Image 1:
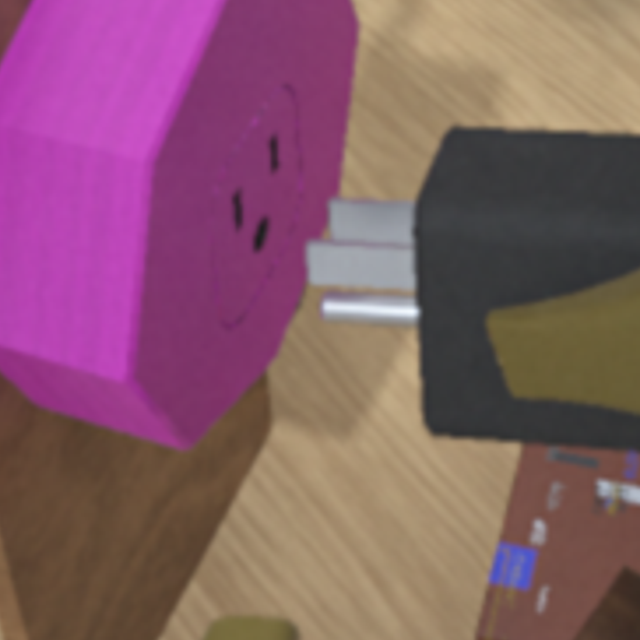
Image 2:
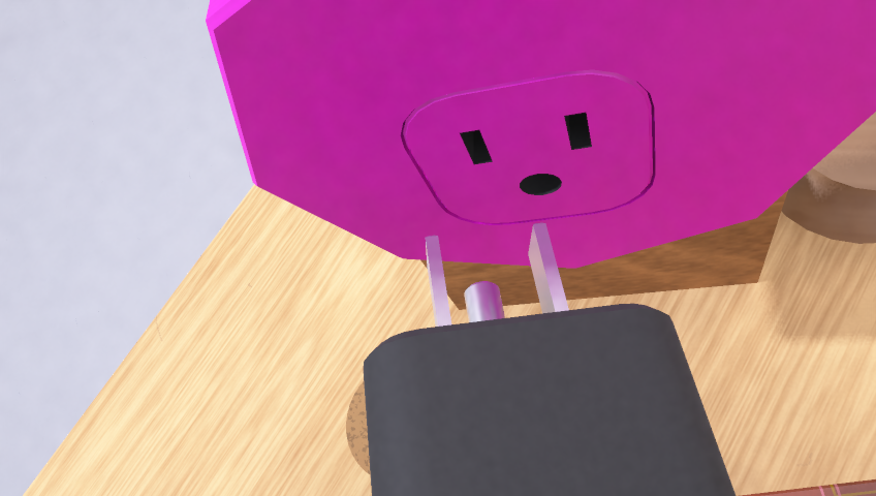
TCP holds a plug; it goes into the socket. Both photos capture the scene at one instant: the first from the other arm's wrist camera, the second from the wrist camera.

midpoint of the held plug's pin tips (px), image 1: (320, 270)
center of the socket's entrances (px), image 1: (258, 206)
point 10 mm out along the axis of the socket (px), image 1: (320, 222)
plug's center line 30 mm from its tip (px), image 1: (526, 282)
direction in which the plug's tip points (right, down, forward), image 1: [-0.98, -0.03, 0.18]
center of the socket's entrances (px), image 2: (533, 162)
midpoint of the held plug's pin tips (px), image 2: (482, 265)
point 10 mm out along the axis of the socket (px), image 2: (537, 230)
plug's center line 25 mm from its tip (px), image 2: (521, 462)
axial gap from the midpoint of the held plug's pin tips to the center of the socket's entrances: 13.1 mm
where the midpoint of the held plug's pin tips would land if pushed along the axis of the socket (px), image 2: (481, 177)
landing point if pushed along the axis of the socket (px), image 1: (238, 248)

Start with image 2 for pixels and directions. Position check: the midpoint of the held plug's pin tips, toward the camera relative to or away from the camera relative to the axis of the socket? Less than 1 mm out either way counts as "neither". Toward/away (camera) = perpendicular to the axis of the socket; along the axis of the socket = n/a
away

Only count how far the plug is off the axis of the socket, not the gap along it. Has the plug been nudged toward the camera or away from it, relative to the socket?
Away from it

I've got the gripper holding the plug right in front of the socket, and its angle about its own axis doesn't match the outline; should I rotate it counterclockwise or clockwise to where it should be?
Rotate it 16° counterclockwise.

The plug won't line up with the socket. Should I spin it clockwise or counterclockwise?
Spin it 16° counterclockwise.

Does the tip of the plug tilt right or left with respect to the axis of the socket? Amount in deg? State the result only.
left, 9°

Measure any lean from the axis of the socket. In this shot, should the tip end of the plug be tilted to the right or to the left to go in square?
It should be tilted to the right.

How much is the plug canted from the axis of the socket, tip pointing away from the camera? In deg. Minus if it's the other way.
7

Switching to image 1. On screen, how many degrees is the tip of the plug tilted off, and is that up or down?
11°, down
